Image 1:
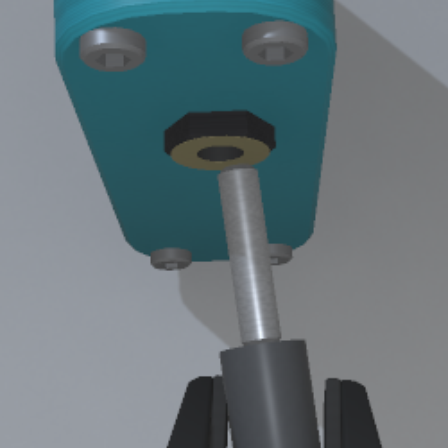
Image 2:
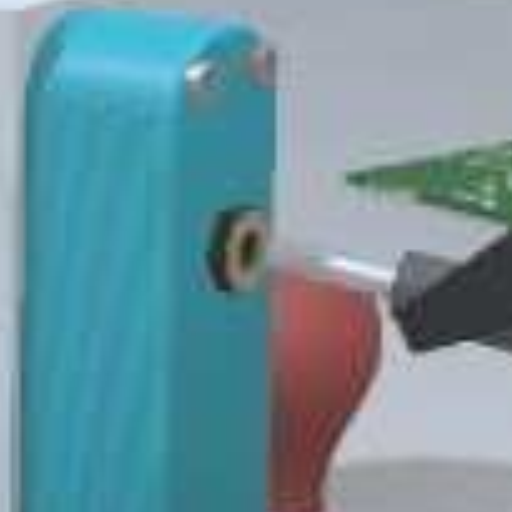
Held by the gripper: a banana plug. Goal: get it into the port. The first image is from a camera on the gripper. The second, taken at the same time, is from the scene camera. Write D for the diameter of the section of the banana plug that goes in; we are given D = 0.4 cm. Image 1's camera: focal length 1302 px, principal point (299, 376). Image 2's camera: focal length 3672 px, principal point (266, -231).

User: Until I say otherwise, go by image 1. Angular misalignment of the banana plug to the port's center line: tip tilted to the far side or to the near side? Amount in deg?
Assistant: near side, 7 deg
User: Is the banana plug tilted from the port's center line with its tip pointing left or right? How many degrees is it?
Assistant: left, 5 deg
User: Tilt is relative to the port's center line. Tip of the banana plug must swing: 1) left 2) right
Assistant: 2
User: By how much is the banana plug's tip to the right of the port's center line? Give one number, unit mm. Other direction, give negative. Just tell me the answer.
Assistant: 1.6
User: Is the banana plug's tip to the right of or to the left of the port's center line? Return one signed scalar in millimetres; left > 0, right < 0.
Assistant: -1.6
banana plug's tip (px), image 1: (236, 167)
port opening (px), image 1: (220, 153)
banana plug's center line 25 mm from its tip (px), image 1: (272, 416)
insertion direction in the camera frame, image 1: [-0.05, -0.98, 0.17]
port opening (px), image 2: (248, 250)
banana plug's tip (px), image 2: (266, 249)
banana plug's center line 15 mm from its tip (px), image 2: (380, 279)
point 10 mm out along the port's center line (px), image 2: (321, 262)
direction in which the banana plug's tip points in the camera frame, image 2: [-0.90, -0.18, 0.40]
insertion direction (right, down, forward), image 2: [-0.86, -0.07, 0.50]
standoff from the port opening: 1.5 mm
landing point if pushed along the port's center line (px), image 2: (255, 247)
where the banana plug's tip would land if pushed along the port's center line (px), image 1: (236, 152)
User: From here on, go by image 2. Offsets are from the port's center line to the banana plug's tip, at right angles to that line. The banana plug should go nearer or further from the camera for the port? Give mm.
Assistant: Nearer, 1.5 mm.
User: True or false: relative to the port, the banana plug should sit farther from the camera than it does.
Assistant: False
